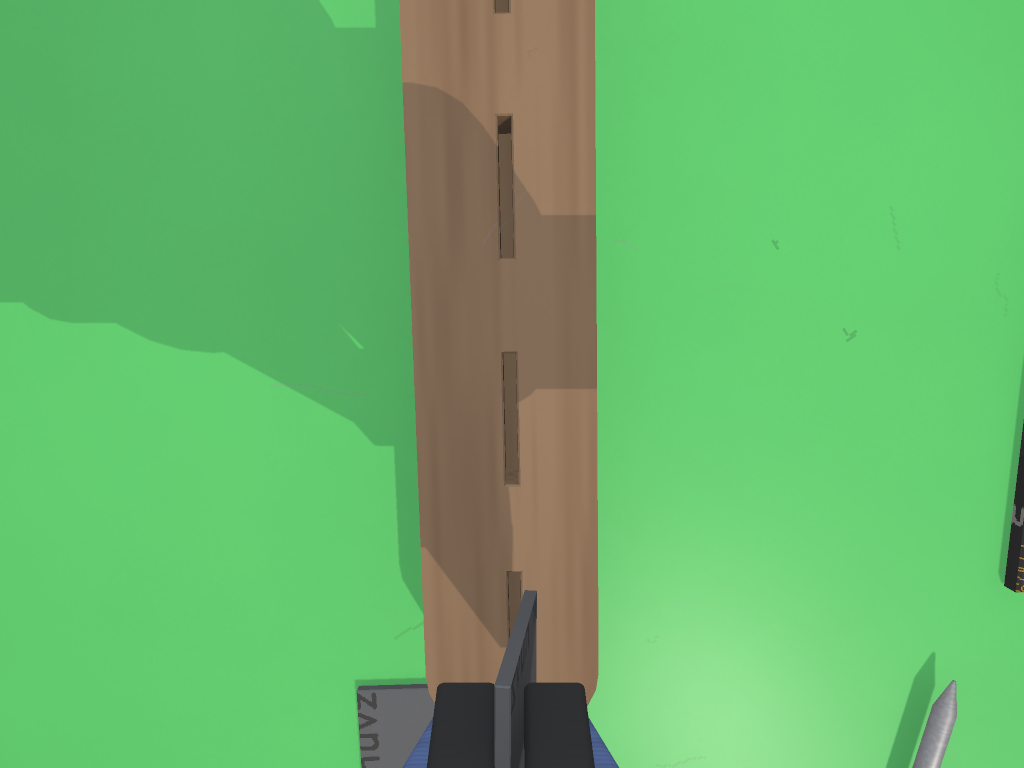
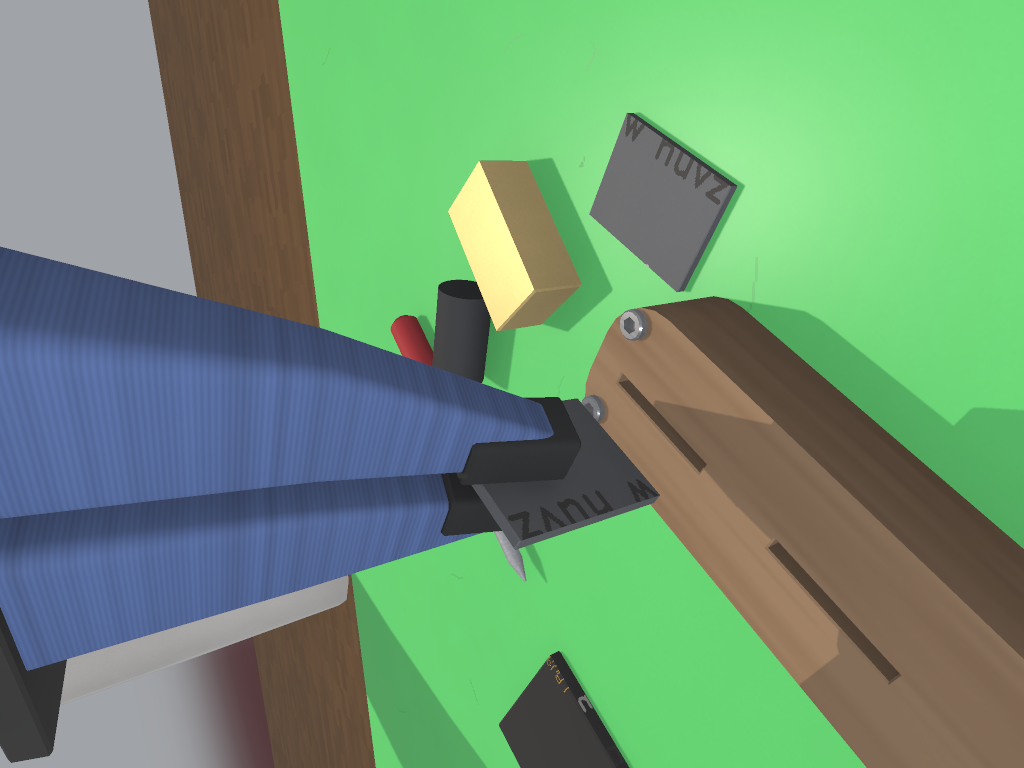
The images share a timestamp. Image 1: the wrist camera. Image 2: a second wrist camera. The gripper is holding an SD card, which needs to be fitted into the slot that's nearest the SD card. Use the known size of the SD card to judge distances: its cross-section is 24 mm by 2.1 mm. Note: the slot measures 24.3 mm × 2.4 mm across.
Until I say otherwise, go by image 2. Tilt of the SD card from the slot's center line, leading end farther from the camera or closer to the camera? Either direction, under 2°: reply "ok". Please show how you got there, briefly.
Leading end at (614, 448)
10 mm back along its center line: (576, 457)
If it were straight, that would be at (571, 461)
The difference has a component of 4.9 px closer to the camera
At about 3.53 px/mm, that's 4.9 / 3.53 = 1.4 mm
Its tail end leans asin(1.4 / 10) = 8° that way, so its leading end points farther from the camera
Answer: Farther
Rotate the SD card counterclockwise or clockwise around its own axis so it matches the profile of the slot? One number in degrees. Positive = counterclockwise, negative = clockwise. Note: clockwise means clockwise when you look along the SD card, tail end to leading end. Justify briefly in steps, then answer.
Across its leading end, its midline runs from (575, 402) to (657, 498)
Matched to the slot, that would run from (575, 403) to (658, 497)
So it's rolled about 1° clockwise
Answer: 1
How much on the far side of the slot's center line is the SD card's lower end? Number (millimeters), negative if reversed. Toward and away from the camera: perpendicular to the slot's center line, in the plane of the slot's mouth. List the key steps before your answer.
Image 2: leading end at (614, 448), slot at (658, 421)
Image 1: leading end at (530, 656), slot at (515, 633)
Let g be the gap along the axis, d the offset away from image 2's camera, and s the offset downward in image 2
s ≈ 2.4 mm
In image 2 it looks 8.7 mm out along the axis: 0.71 g + 0.7 d - 0.01 s = 8.7
In image 1 it looks 2.6 mm across the axis (right is positive): 0.84 d + 0.54 s = 2.6
Solving: g = 10.8 mm, d = 1.6 mm
Answer: 1.6
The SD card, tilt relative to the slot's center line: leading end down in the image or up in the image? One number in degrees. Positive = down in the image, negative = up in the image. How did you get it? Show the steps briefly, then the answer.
Leading end at (614, 448)
10 mm back along its center line: (576, 457)
If it were straight, that would be at (571, 461)
The difference has a component of 2.6 px up in the image
At about 5.93 px/mm, that's 2.6 / 5.93 = 0.4 mm
Its tail end leans asin(0.4 / 10) = 2° that way, so its leading end points down in the image
Answer: 2
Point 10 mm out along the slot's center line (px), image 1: (515, 661)
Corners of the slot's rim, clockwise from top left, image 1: (507, 572), (520, 572), (523, 693), (510, 694)
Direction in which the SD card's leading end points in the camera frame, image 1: [0.14, -0.09, 0.99]
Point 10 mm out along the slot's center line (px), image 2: (619, 432)
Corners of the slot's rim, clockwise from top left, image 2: (621, 373), (704, 464), (698, 473), (617, 382)
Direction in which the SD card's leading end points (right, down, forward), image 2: [0.75, -0.10, 0.65]
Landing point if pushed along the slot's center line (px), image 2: (656, 435)
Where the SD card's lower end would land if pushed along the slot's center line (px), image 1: (528, 627)
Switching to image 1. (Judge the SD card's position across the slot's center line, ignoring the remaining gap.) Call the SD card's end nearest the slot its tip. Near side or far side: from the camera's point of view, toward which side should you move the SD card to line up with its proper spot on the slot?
Far side
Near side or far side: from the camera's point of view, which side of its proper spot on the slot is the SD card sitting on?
Near side
